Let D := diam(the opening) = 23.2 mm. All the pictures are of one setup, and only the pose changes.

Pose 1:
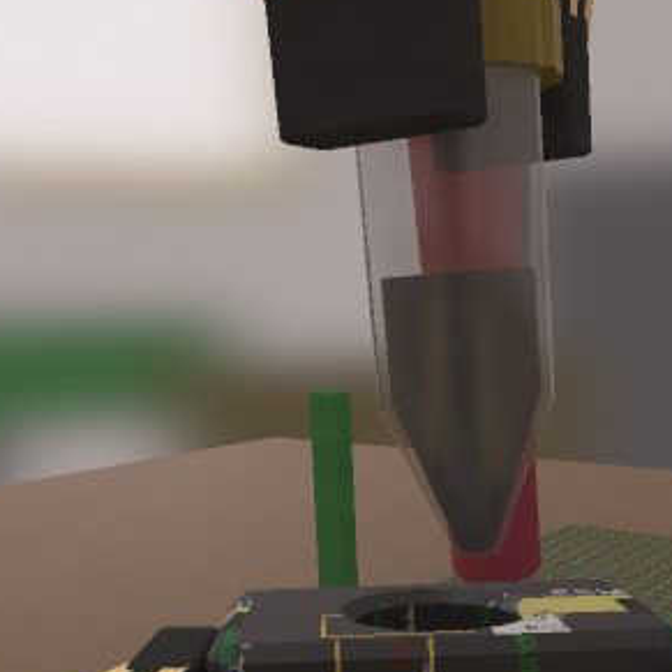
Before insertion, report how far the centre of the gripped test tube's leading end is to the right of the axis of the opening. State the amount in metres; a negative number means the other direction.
+0.0054

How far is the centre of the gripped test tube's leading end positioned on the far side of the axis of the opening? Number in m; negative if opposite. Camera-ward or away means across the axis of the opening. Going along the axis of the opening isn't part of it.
-0.0024

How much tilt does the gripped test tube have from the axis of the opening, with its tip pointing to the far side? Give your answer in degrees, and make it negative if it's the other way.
+6.8

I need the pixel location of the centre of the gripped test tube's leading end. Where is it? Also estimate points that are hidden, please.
(477, 552)

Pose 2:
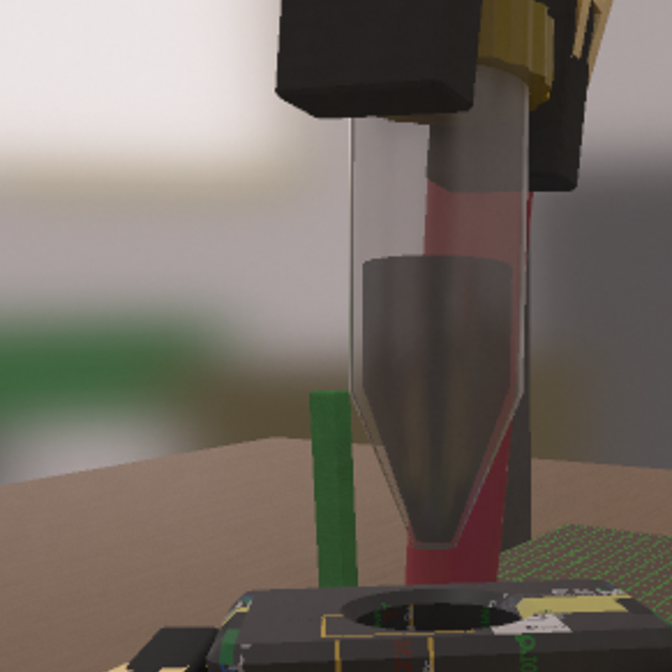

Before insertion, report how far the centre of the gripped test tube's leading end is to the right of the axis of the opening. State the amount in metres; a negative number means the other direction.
-0.0005

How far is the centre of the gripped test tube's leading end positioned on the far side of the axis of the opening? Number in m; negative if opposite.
-0.0029

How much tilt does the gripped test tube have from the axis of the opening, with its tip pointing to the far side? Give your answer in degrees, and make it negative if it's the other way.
-0.1

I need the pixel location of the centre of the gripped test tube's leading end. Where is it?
(434, 546)

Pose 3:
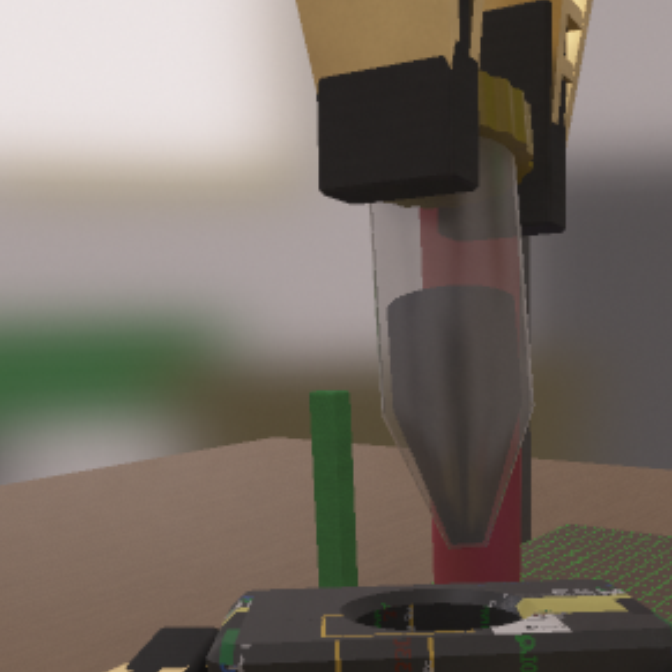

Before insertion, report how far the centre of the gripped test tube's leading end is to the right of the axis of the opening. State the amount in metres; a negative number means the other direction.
+0.0042

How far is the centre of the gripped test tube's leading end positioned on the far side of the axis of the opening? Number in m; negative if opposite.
+0.0098

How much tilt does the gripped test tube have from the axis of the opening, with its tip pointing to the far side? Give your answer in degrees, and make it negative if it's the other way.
-12.1

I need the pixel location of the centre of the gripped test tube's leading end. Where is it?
(467, 548)

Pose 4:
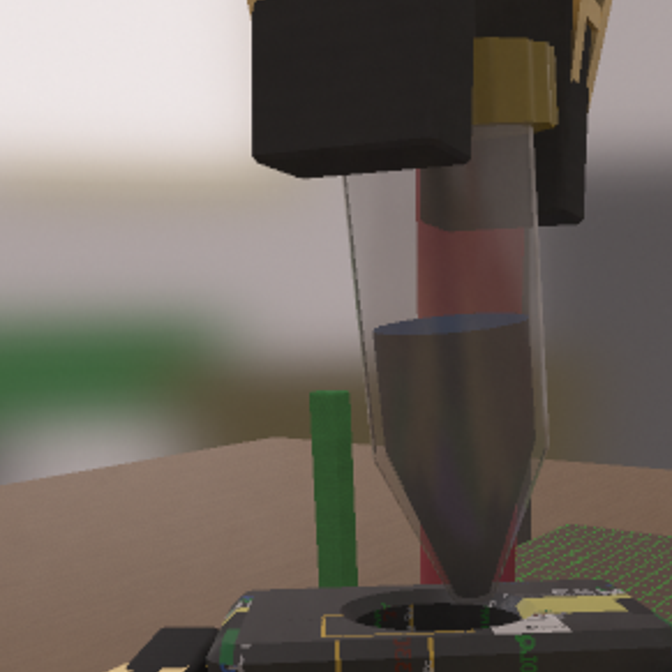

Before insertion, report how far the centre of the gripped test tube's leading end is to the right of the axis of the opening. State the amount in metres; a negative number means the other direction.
+0.0047

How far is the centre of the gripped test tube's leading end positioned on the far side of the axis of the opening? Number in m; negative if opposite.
-0.0023

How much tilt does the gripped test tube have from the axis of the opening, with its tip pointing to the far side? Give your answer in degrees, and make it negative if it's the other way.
+10.9

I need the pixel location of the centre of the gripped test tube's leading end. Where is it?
(472, 596)
